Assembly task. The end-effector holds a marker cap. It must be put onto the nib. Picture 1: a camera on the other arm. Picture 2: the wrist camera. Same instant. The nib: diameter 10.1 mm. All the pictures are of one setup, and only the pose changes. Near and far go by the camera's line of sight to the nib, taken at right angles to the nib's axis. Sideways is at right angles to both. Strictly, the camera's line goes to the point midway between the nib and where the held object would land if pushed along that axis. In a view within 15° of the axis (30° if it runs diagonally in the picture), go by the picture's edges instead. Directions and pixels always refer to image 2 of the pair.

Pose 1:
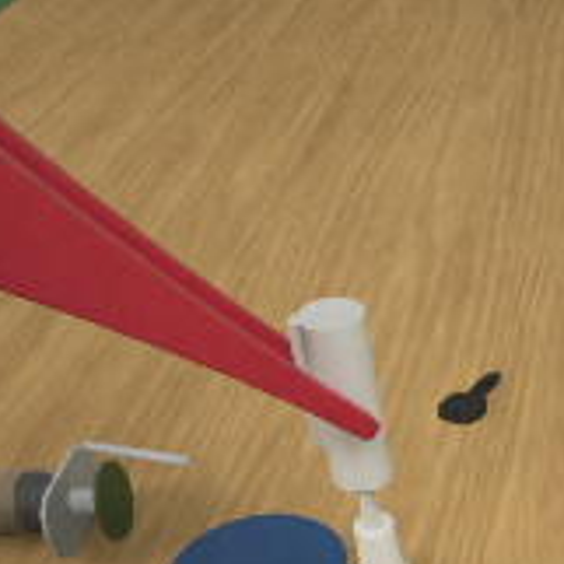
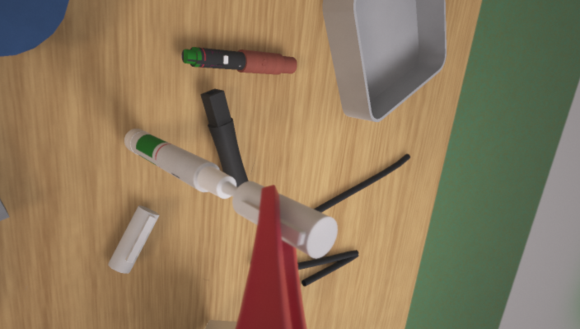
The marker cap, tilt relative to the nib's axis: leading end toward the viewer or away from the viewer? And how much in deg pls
0°
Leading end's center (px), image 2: (246, 198)
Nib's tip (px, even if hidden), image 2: (240, 194)

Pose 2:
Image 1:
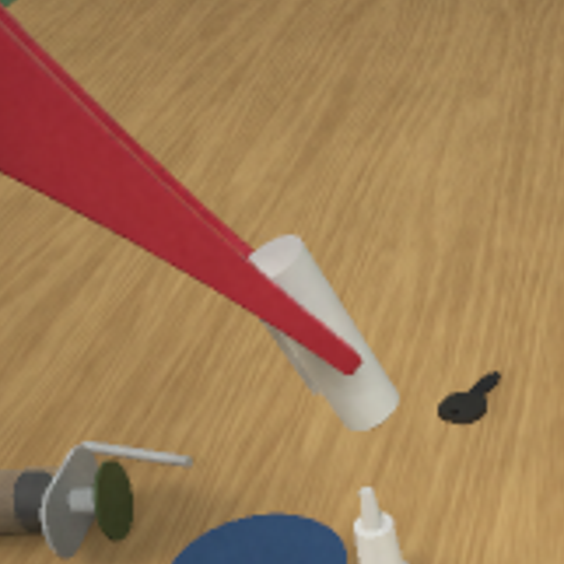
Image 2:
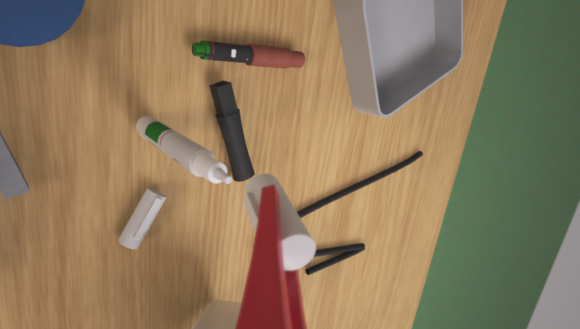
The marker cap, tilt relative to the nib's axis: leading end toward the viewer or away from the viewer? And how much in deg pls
11° away
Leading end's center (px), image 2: (262, 188)
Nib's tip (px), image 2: (228, 180)

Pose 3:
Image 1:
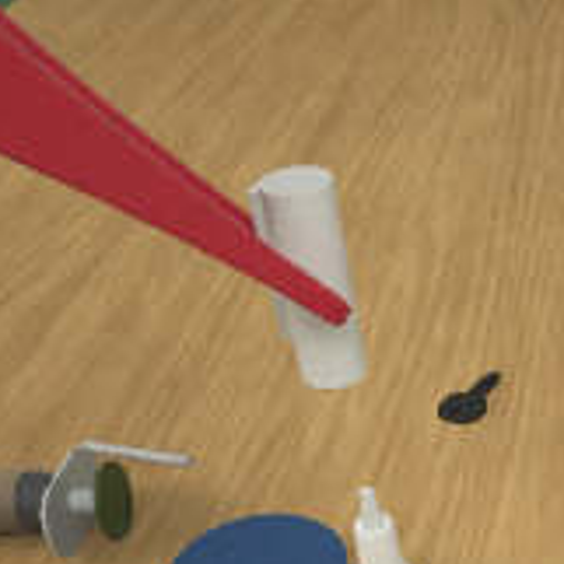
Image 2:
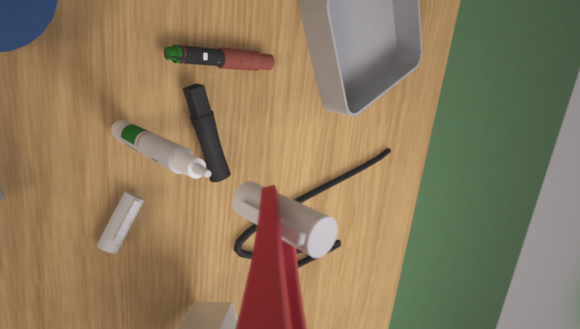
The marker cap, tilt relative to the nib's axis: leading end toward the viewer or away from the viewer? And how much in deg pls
0°
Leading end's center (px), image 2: (246, 198)
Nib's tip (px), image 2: (208, 174)

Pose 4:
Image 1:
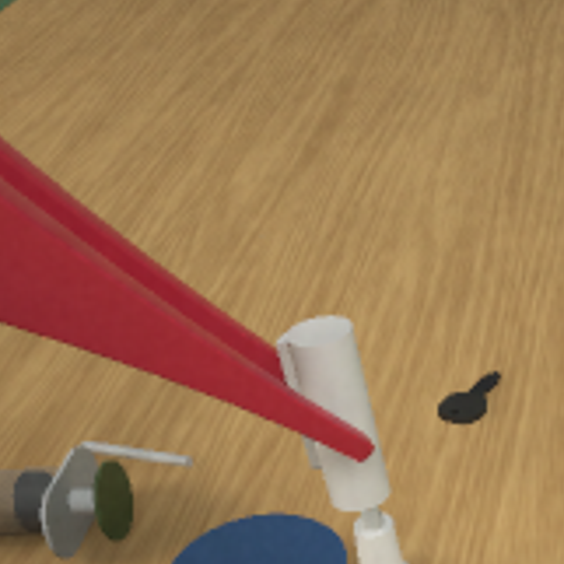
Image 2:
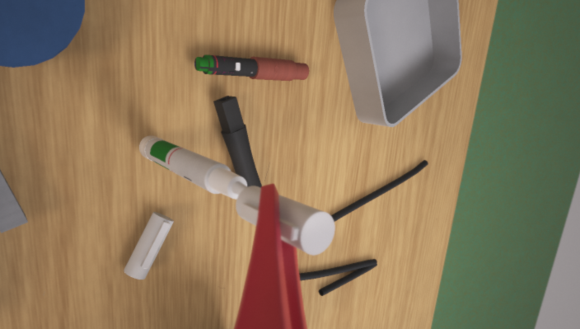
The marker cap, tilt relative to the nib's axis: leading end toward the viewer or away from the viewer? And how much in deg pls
5° away
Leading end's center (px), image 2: (250, 203)
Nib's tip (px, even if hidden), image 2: (250, 194)

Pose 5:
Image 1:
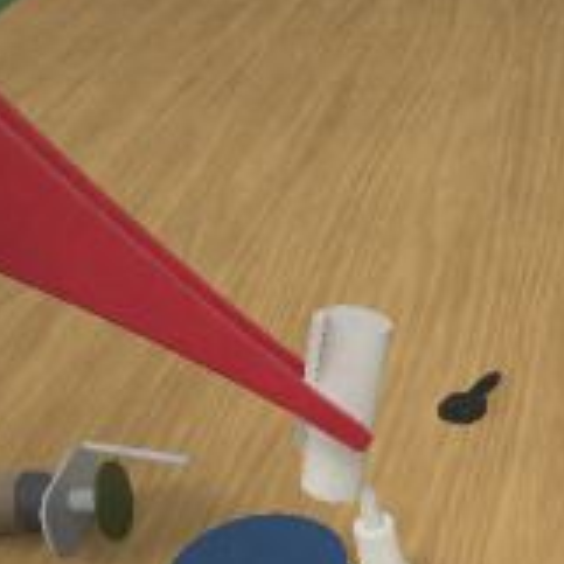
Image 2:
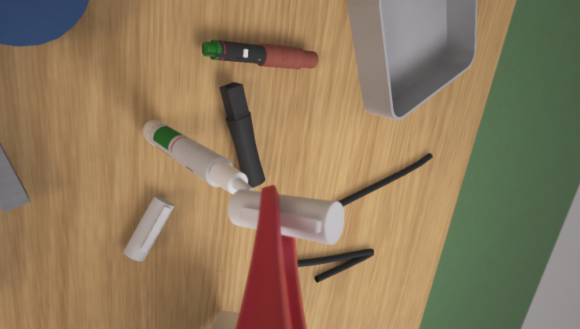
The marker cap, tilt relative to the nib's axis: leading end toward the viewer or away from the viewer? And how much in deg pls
8° toward
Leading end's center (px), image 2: (240, 207)
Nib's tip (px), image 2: (251, 192)
